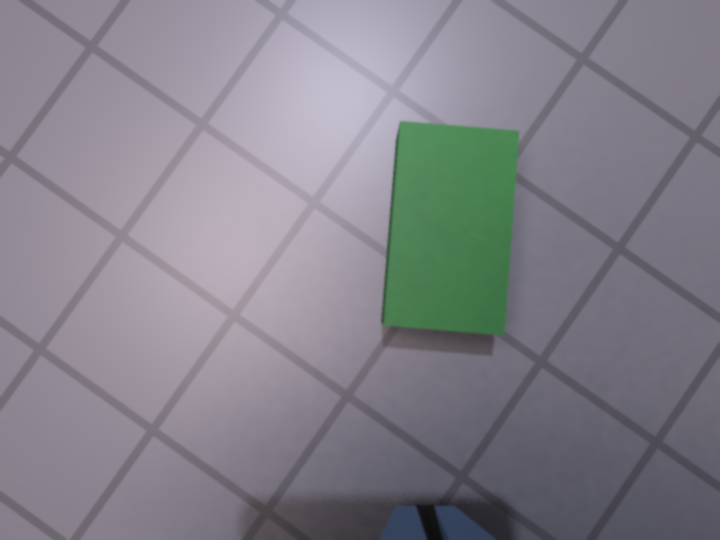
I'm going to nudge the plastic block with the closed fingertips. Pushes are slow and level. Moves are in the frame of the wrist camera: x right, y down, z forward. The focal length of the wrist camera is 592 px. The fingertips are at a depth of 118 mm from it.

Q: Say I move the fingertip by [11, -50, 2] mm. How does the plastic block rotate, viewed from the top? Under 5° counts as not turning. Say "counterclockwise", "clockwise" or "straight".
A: counterclockwise
